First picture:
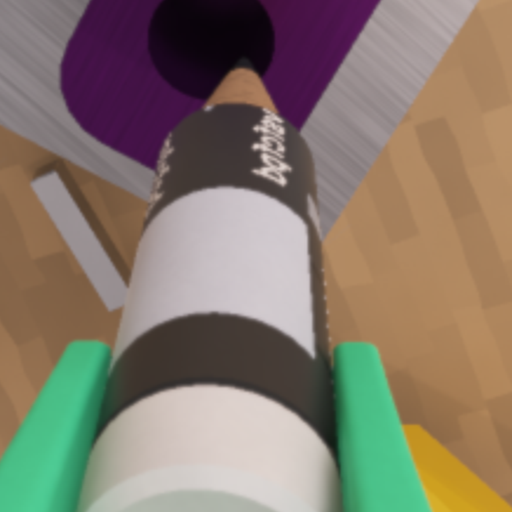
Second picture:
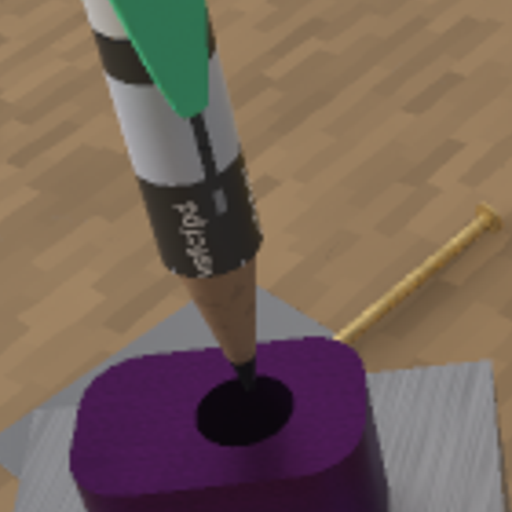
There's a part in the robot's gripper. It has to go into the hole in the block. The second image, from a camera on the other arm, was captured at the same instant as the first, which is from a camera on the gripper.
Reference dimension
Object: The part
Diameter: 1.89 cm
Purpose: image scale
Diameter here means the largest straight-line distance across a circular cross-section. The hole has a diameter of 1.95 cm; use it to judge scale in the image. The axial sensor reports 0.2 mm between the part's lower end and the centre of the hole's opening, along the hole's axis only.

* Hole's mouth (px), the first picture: (210, 40)
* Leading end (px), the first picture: (244, 63)
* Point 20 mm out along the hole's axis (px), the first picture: (202, 91)
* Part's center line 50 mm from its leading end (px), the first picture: (231, 230)
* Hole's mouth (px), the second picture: (244, 410)
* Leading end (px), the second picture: (250, 386)
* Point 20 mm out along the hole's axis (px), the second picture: (224, 336)
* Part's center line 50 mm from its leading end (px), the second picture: (196, 190)
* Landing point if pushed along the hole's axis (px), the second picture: (250, 387)
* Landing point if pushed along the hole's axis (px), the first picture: (244, 63)
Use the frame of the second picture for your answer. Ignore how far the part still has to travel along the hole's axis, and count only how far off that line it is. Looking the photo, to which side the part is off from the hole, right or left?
Right
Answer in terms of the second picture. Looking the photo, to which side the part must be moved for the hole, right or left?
Left
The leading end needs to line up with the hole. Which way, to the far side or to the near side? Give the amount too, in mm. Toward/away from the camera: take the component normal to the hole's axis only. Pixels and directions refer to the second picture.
Near side, 5.8 mm
